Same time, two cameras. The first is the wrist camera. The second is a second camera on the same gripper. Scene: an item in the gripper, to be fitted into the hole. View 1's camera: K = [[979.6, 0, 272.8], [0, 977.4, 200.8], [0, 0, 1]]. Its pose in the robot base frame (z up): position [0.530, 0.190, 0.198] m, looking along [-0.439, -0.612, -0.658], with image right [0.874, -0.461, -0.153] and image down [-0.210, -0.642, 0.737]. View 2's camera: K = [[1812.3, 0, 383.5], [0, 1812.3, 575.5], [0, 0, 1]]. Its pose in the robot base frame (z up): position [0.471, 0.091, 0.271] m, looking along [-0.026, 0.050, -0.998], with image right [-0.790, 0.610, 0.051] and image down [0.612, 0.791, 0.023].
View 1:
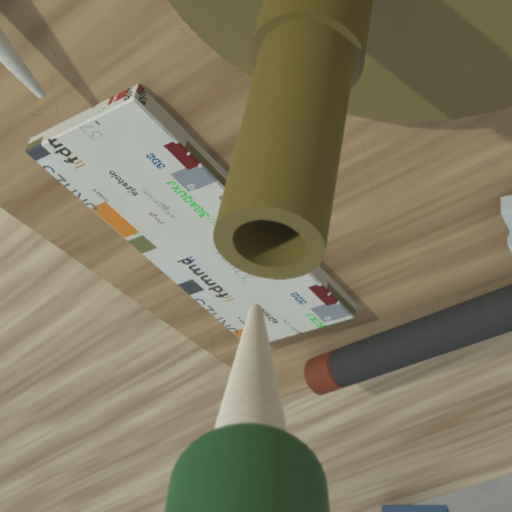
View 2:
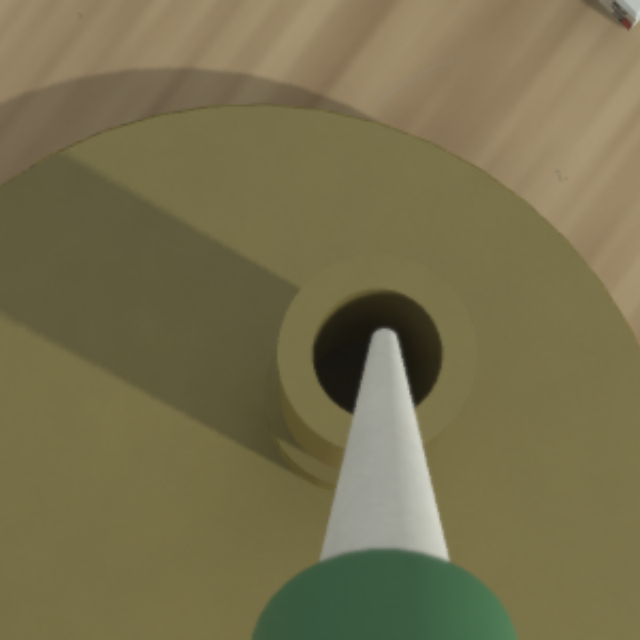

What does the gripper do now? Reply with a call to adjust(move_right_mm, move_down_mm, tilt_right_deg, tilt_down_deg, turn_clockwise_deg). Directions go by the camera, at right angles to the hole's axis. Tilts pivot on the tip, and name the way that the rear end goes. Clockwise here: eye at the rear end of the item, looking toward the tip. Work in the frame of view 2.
adjust(0.1, -0.2, 3, -31, 0)
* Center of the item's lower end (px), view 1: (255, 311)
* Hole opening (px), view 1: (268, 244)
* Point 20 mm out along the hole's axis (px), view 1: (249, 339)
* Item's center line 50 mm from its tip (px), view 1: (248, 490)
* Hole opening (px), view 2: (377, 354)
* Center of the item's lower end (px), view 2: (384, 340)
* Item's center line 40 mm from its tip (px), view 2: (384, 579)
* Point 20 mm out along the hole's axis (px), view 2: (388, 331)
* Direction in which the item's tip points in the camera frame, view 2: [0.00, -0.54, 0.84]
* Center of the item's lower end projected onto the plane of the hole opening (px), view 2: (376, 355)
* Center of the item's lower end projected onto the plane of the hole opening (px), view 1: (269, 243)
